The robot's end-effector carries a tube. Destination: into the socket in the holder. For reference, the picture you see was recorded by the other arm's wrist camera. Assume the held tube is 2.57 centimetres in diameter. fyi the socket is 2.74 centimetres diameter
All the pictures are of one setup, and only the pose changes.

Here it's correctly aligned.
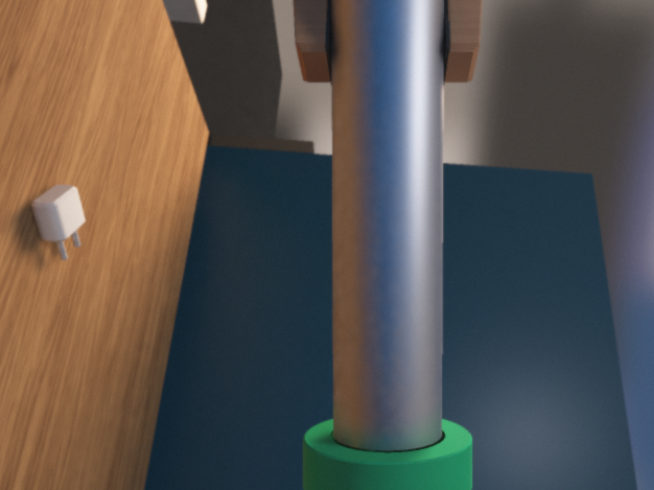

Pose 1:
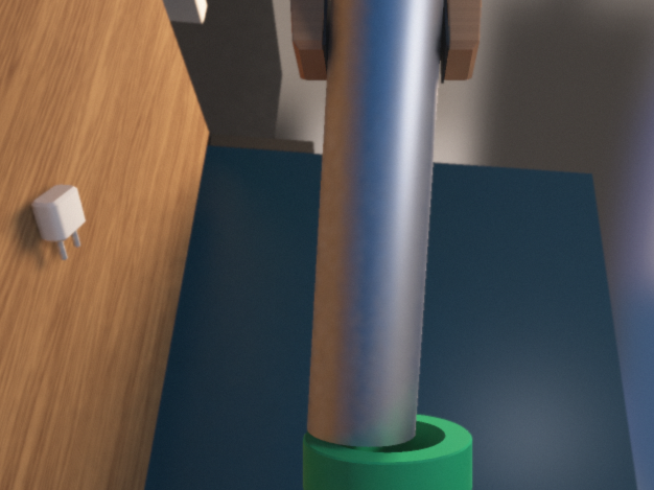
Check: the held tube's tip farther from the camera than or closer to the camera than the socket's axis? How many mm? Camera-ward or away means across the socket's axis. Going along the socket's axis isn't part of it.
0.5 mm farther
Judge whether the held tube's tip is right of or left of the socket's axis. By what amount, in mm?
6.2 mm left
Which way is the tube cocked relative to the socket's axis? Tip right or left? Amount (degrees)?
4 degrees left
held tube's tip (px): (361, 429)

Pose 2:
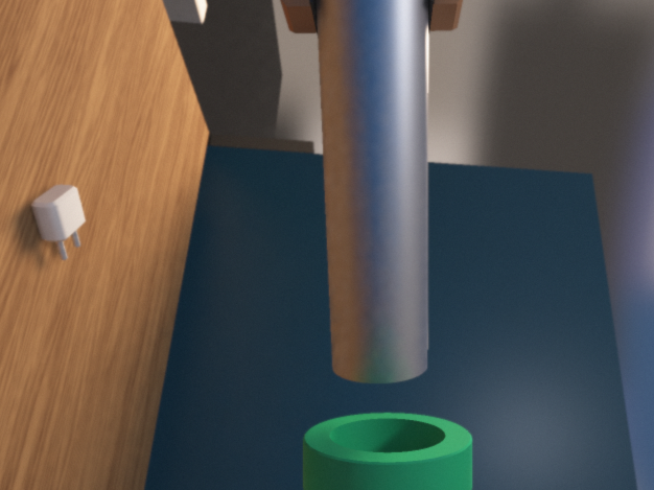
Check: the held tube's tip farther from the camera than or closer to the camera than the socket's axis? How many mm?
17.8 mm farther
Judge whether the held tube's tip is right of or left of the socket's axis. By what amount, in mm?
1.9 mm left
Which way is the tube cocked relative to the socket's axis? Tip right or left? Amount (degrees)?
1 degree right
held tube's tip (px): (380, 365)

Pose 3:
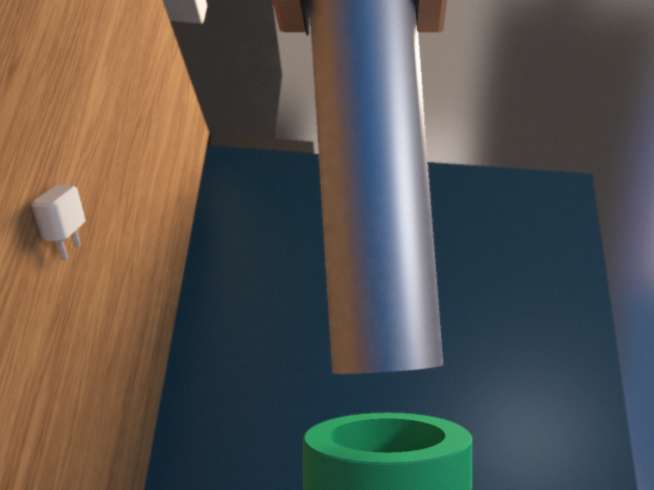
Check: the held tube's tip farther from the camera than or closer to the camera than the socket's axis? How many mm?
2.3 mm closer
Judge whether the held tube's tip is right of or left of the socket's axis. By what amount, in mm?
0.1 mm right
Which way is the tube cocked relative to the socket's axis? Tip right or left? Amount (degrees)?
4 degrees right
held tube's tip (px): (387, 368)

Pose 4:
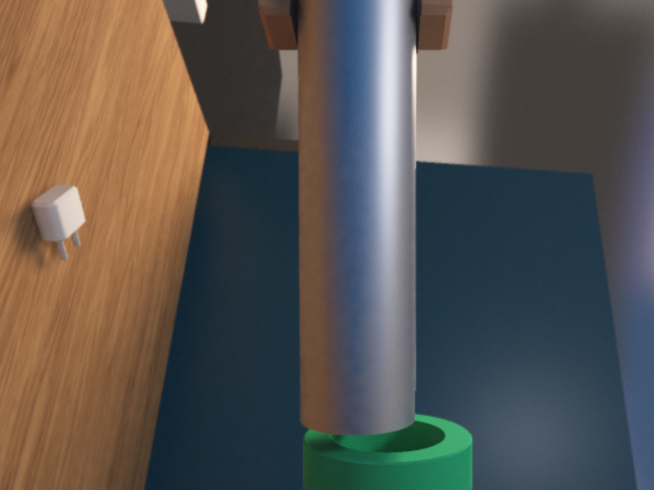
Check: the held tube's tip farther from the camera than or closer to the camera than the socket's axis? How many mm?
5.5 mm closer
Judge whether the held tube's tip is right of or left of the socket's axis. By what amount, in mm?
6.8 mm left
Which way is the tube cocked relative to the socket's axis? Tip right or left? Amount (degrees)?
0 degrees
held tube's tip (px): (358, 418)

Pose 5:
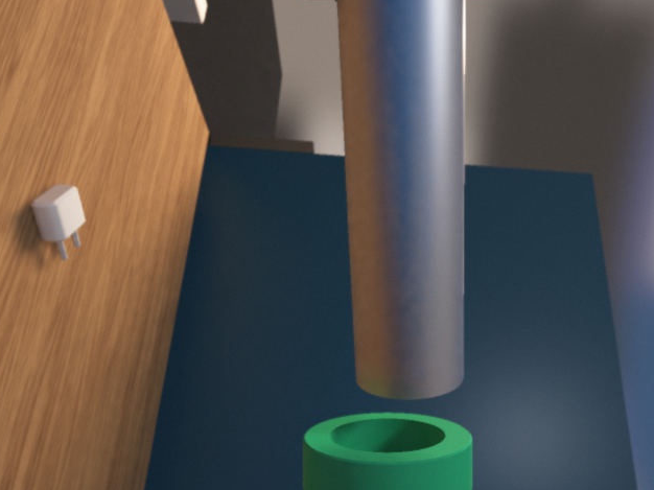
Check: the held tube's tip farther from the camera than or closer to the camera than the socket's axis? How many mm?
2.4 mm farther
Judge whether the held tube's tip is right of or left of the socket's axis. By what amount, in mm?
5.2 mm right
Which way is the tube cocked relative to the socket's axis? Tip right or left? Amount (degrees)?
2 degrees right
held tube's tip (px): (409, 376)

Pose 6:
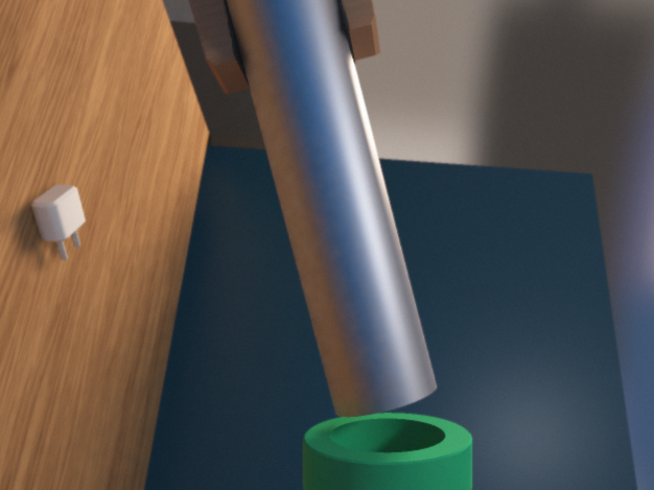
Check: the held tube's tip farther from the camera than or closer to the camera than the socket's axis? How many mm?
5.2 mm farther
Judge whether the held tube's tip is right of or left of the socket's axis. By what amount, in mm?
0.3 mm left
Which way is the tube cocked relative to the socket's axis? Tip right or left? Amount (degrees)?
15 degrees right
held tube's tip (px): (386, 398)

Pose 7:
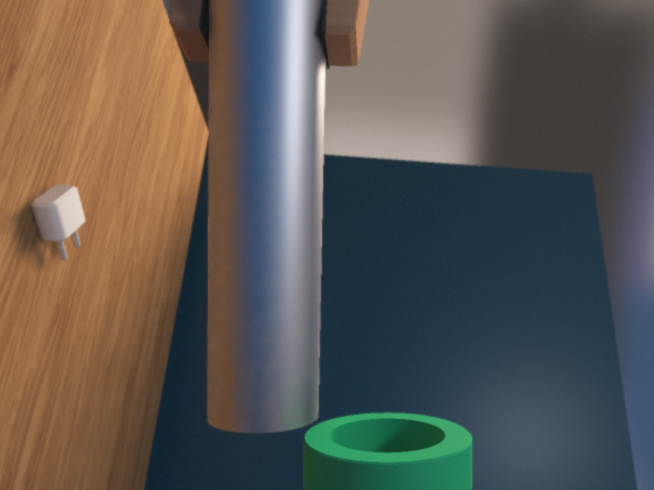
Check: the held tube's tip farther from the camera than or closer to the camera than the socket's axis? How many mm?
4.3 mm farther
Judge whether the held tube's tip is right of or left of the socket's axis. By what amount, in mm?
29.2 mm left
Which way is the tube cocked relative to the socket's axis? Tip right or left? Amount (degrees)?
1 degree left
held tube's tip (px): (264, 416)
